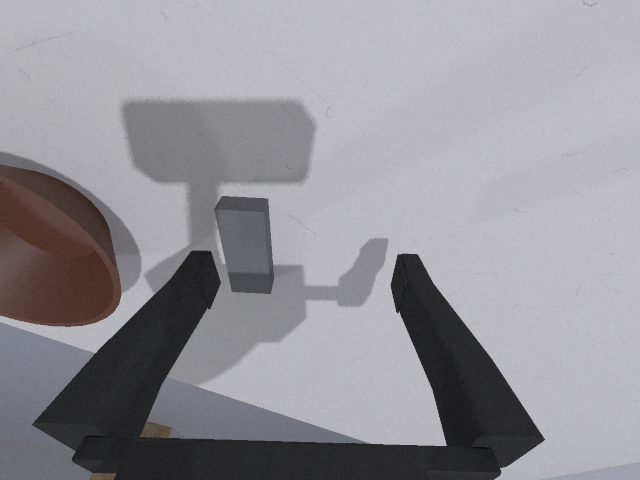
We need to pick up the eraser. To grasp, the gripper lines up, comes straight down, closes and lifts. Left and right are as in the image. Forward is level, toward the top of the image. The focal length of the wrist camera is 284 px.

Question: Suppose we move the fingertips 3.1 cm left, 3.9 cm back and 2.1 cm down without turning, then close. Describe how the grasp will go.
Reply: It's held firmly, and lifts cleanly.

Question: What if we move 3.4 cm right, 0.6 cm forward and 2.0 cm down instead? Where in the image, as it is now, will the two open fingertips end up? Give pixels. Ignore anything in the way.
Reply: (289, 233) and (454, 235)

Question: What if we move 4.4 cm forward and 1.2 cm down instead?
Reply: (201, 173) and (405, 175)

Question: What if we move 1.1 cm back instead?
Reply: (221, 282) and (390, 285)
